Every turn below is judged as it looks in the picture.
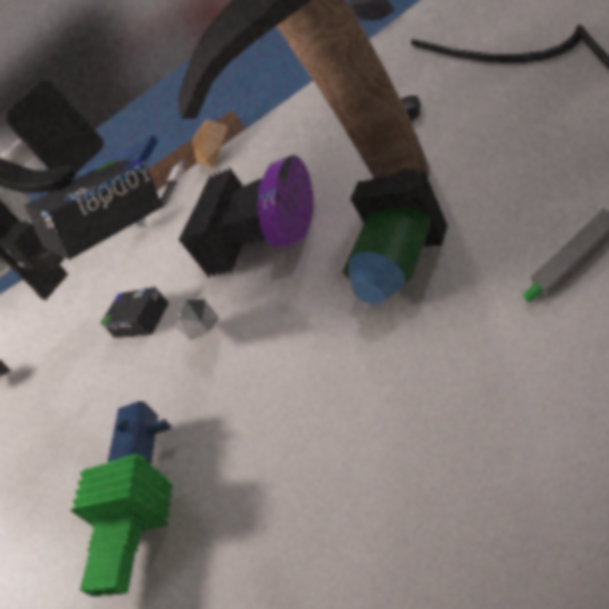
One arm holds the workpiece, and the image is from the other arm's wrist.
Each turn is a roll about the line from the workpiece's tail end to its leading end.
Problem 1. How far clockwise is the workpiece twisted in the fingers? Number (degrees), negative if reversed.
+17.0

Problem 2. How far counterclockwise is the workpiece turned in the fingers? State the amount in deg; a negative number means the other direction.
-17.0
